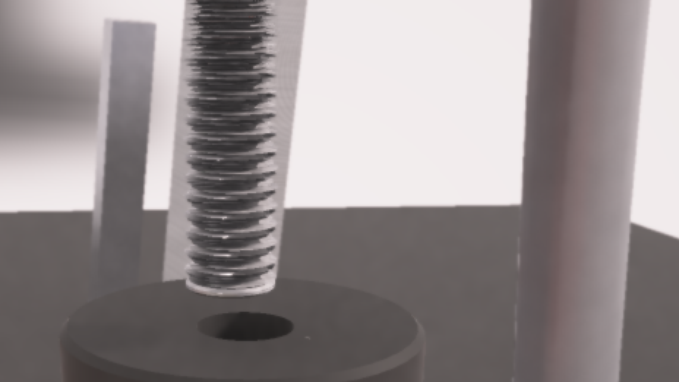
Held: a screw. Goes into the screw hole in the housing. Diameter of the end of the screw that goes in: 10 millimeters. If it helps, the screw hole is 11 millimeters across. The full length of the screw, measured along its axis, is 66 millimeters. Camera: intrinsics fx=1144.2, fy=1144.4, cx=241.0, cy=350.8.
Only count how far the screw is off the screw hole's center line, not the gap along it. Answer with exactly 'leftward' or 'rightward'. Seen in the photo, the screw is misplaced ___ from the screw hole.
leftward
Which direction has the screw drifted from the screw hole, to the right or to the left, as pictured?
It has drifted to the left.
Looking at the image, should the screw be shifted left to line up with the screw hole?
No
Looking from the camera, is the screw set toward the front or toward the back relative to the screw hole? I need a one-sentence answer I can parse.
It is set toward the front.
